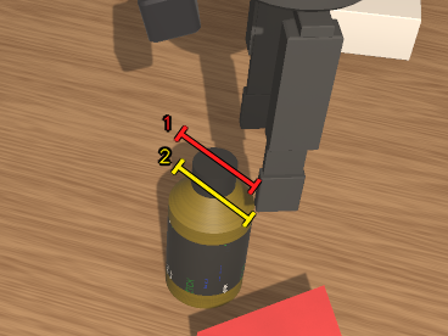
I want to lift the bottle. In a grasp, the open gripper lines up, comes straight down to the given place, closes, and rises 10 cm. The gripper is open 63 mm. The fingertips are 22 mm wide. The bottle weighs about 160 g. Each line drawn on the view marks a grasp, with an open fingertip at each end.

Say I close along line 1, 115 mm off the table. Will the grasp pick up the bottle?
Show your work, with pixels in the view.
Open fingertips: (180, 133) and (254, 186)
Way in: clear.
Between the pads: nothing. They close 3 mm short of it.
Answer: No.
